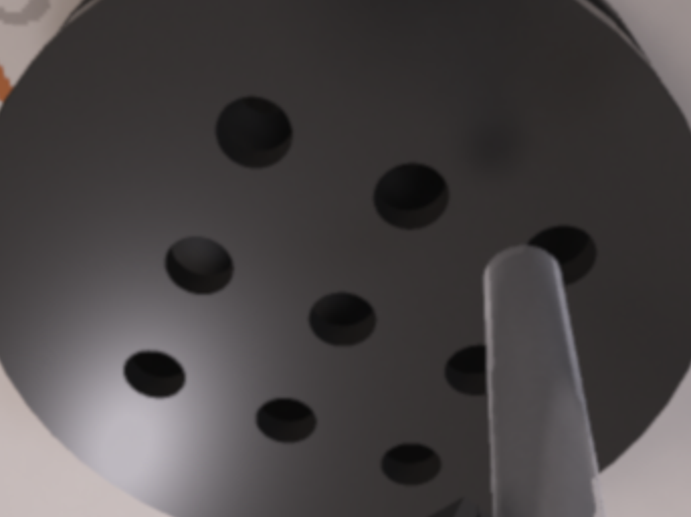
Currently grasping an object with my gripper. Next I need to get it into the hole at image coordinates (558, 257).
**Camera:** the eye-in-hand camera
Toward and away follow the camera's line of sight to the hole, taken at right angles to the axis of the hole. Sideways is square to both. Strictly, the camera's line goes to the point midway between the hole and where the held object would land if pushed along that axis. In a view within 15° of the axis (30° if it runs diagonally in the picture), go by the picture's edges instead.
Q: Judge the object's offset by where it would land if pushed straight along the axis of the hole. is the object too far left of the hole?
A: yes
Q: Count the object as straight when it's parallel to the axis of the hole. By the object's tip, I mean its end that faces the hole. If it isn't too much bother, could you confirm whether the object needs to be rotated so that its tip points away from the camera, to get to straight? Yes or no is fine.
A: No
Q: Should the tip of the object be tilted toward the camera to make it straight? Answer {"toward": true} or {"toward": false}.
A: {"toward": true}
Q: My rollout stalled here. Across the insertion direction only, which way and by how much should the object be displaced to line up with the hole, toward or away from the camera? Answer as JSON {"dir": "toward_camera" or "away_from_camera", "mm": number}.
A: {"dir": "away_from_camera", "mm": 10.6}
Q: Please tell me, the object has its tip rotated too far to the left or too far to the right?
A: Too far to the right.
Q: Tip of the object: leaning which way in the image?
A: Right
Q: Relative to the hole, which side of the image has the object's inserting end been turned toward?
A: Right
